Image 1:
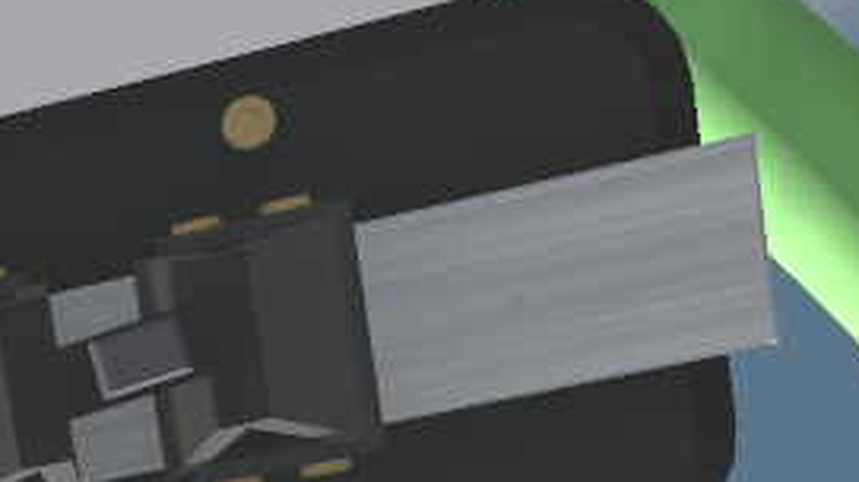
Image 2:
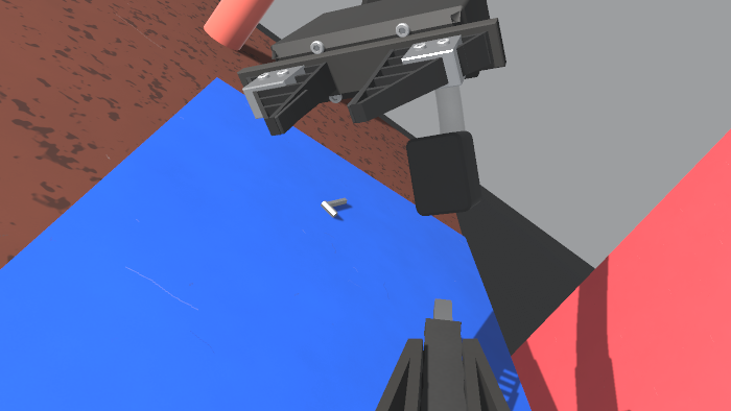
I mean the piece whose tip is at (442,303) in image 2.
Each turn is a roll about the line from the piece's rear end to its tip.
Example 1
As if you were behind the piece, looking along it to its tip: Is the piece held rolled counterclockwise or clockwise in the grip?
clockwise

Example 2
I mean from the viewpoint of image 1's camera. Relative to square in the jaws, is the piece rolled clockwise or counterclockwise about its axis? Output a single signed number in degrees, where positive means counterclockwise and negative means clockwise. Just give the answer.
7

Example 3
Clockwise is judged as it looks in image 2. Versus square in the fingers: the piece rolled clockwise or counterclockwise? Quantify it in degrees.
clockwise, 7 degrees
